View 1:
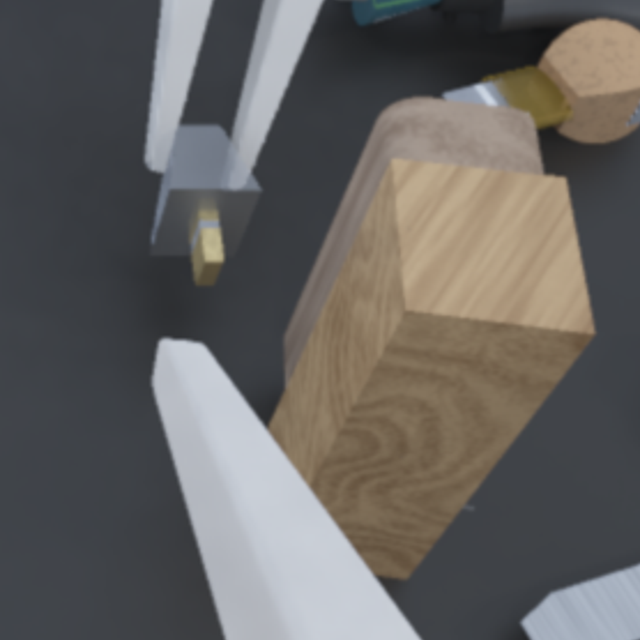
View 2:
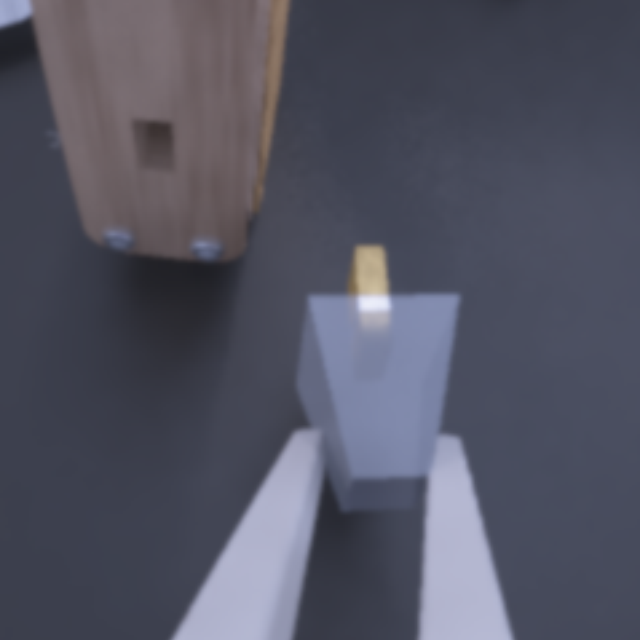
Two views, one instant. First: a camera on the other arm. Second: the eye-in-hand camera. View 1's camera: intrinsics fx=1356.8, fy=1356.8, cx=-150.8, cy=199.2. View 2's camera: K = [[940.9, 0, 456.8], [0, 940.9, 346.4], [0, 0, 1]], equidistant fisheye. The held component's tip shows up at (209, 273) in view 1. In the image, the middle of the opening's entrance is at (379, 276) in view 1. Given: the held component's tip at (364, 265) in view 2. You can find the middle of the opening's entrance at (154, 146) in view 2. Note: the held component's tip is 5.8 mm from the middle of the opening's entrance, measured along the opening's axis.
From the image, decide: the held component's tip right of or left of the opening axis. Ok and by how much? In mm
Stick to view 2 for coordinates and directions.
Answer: 29.0 mm right
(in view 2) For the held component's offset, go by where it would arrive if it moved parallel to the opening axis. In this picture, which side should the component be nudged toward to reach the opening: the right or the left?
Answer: It should be nudged toward the left.
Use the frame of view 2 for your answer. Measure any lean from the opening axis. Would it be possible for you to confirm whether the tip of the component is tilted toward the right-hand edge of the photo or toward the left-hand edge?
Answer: It is tilted toward the left-hand edge.
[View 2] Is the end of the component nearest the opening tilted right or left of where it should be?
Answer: left
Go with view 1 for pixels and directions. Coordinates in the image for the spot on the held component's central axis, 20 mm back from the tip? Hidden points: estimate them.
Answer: (198, 190)
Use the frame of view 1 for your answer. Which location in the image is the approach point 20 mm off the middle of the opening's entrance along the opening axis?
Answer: (372, 192)
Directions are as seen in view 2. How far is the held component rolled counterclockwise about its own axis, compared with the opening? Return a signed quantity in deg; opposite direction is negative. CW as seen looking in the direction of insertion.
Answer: 0
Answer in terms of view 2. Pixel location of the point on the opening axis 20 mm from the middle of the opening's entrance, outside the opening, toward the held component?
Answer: (123, 292)
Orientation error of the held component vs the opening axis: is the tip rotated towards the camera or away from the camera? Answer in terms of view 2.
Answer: away
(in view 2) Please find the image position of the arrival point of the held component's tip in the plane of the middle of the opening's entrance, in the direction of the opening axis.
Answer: (367, 228)
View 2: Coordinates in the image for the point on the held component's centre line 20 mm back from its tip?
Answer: (376, 403)
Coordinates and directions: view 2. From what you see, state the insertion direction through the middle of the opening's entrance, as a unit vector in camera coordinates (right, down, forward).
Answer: [0.03, -0.92, 0.39]
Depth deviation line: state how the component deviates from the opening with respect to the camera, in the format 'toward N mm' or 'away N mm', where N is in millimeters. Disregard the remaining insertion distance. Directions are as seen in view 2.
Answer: away 12.6 mm
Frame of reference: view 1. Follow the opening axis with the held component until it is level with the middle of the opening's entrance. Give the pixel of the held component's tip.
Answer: (209, 297)
